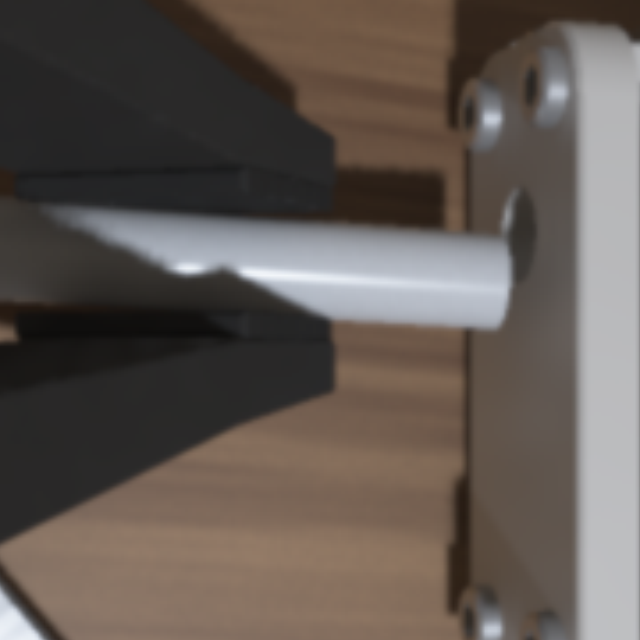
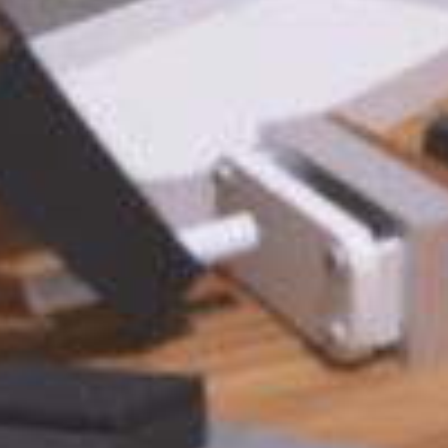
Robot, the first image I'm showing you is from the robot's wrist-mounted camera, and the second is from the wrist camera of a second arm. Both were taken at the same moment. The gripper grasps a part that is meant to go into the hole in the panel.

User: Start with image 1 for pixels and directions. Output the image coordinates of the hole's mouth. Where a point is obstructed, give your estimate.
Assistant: [519, 235]
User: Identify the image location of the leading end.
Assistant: [497, 281]
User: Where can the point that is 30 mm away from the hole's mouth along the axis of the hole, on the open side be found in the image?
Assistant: [156, 224]
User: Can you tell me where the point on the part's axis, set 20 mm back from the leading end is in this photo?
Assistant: [253, 265]
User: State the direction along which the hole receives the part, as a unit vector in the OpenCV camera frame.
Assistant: [0.94, 0.00, 0.35]
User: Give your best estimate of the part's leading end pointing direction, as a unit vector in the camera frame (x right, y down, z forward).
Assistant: [0.96, 0.05, 0.28]
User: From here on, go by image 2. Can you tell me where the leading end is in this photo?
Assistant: [249, 234]
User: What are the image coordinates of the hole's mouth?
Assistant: [251, 232]
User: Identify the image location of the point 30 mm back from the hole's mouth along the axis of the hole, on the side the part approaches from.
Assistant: [115, 263]
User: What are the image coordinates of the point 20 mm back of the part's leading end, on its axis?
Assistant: [156, 260]
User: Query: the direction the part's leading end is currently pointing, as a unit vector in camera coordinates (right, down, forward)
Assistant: [0.86, -0.22, 0.46]
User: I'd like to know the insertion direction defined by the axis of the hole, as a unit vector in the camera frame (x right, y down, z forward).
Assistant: [0.83, -0.16, 0.53]
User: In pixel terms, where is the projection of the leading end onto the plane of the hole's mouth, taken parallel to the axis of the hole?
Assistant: [261, 231]
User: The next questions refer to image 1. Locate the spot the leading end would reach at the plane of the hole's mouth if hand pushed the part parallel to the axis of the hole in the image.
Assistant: [526, 282]
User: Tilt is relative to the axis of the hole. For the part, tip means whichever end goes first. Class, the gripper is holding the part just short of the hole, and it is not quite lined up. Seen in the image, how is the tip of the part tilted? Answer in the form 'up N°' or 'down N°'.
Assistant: down 3°
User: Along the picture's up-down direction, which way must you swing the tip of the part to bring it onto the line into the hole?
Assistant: Upward
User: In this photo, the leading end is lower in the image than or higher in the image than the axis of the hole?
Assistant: lower
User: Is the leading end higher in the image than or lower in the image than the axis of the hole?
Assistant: lower
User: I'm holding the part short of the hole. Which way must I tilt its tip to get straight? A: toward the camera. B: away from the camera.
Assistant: B
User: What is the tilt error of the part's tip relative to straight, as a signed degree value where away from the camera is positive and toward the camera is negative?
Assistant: -5°
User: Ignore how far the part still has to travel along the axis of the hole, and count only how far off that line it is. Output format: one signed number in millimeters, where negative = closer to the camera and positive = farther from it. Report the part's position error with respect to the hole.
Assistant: -2.1
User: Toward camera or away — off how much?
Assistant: 2.1 mm toward the camera.
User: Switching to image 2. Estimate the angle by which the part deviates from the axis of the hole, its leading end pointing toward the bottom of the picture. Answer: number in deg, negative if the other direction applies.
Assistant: -3
